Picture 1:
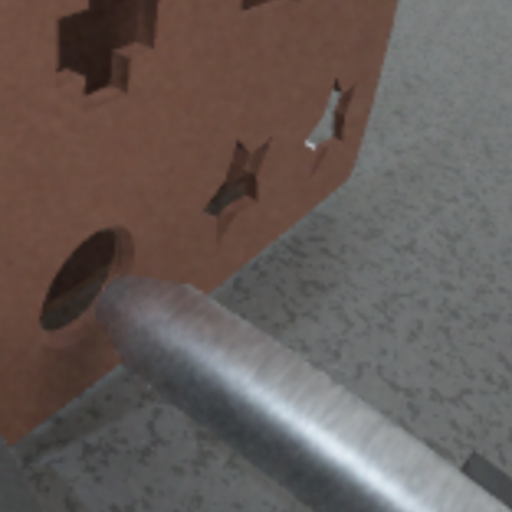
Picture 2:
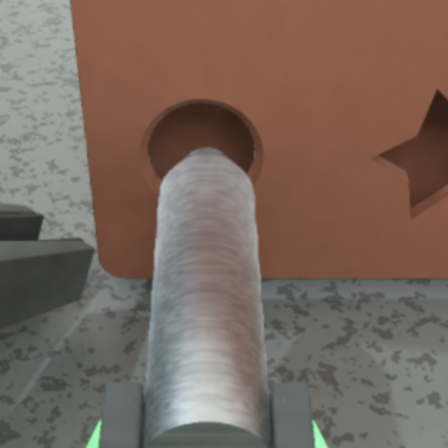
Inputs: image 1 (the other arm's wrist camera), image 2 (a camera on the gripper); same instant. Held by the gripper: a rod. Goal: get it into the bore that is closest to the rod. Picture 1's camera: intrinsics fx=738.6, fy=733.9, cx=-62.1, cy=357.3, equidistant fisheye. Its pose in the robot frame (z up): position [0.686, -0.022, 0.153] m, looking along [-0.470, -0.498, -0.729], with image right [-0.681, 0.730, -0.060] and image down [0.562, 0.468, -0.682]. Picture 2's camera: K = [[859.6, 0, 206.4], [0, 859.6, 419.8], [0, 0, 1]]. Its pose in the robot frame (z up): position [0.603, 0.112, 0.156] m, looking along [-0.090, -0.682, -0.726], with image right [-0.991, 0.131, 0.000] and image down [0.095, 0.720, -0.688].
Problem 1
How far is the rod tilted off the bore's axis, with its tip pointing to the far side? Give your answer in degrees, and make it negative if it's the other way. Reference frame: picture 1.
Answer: 0
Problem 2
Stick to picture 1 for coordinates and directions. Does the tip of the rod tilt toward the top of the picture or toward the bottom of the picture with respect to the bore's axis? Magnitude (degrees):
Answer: 0°
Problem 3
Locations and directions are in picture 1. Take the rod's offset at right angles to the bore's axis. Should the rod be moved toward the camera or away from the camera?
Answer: toward the camera
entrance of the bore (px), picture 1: (89, 288)
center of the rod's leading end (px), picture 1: (112, 297)
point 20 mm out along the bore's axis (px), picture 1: (158, 335)
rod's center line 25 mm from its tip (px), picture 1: (201, 358)
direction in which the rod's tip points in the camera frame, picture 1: [-0.64, -0.54, 0.56]
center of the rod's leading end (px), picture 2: (206, 169)
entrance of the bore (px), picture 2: (201, 158)
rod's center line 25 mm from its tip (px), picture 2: (206, 226)
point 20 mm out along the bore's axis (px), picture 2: (201, 201)
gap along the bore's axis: 5.8 mm
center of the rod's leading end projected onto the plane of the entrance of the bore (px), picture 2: (206, 157)
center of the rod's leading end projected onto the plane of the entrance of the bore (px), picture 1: (93, 285)
